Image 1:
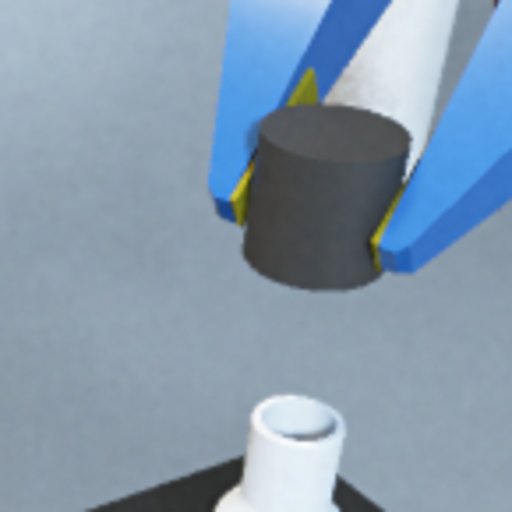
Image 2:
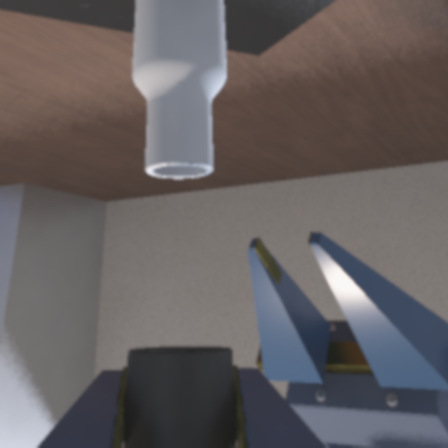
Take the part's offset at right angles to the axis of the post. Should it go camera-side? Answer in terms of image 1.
No.

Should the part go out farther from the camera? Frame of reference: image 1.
Yes

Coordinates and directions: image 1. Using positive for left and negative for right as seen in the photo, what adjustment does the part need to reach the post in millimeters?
-2.0 mm
